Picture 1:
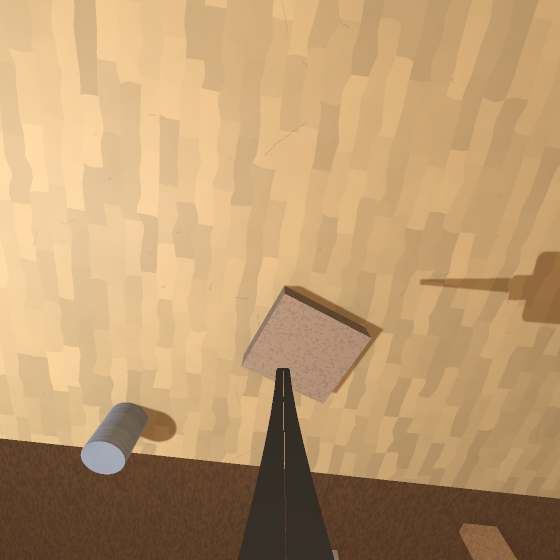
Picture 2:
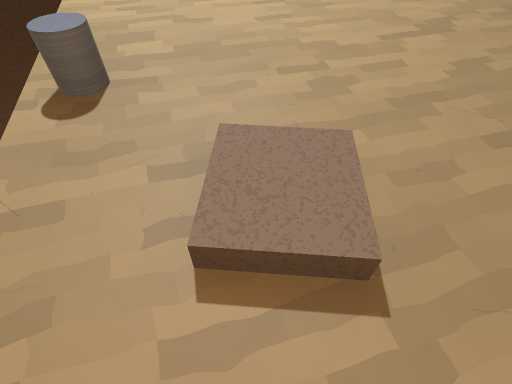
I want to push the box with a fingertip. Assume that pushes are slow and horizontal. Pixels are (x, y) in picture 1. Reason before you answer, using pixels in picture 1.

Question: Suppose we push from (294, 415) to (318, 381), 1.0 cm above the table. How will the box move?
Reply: Center of mass: (304, 346)
Looking along the push, its line passes 3.8 cm right of the center of mass.
Pushing on the right turns it counterclockwise.
Answer: It slides, and turns counterclockwise by about 10° (seen from above).
